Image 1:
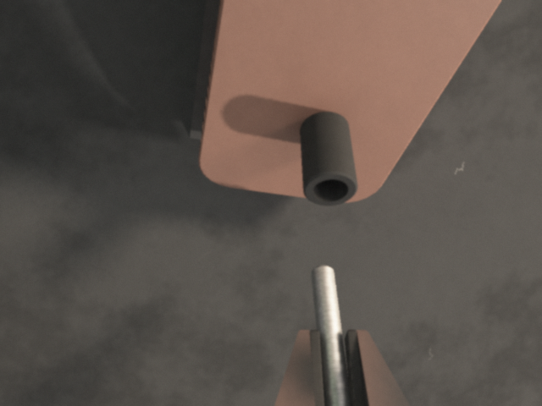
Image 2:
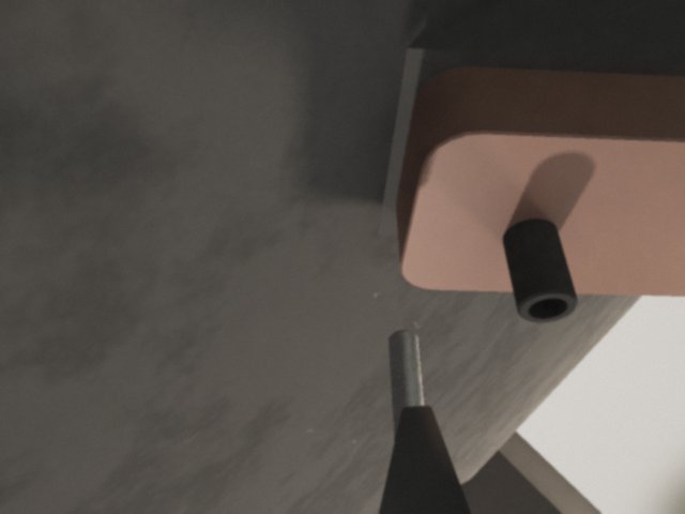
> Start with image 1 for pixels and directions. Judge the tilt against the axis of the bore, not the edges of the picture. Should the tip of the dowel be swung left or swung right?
It should be swung right.

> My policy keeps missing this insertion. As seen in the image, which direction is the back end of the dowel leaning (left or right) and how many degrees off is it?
Right, 2.0 degrees

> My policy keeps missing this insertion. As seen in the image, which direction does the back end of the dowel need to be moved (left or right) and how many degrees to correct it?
Left, 2.0 degrees

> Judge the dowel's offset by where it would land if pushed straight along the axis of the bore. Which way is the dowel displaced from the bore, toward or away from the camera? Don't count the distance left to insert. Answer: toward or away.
away

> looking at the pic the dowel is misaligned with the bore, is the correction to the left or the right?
to the right

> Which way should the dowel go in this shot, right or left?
It should go right.
